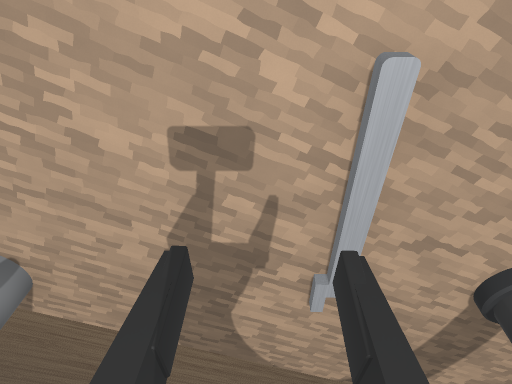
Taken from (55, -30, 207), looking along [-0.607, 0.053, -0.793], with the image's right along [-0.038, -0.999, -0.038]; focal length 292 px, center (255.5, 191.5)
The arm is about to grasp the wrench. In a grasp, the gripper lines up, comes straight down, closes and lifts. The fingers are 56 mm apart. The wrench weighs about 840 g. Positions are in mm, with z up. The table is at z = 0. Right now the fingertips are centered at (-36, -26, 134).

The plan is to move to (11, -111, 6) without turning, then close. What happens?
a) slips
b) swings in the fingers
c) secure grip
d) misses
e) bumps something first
b
